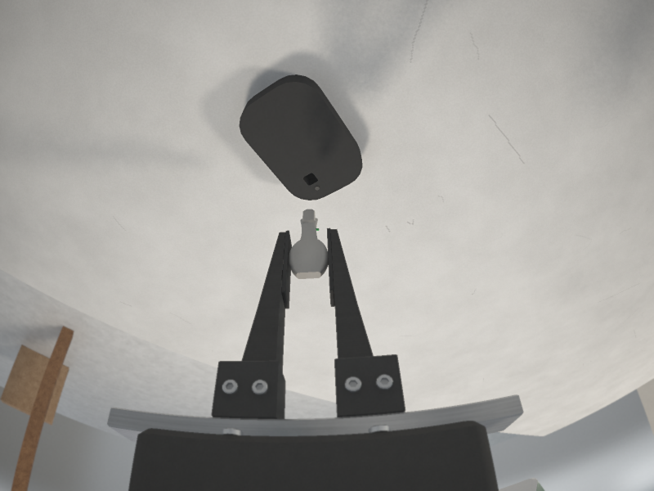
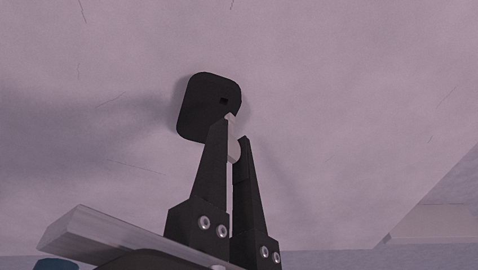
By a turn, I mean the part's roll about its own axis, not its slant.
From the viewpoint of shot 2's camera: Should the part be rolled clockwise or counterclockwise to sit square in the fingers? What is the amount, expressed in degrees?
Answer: 0 degrees
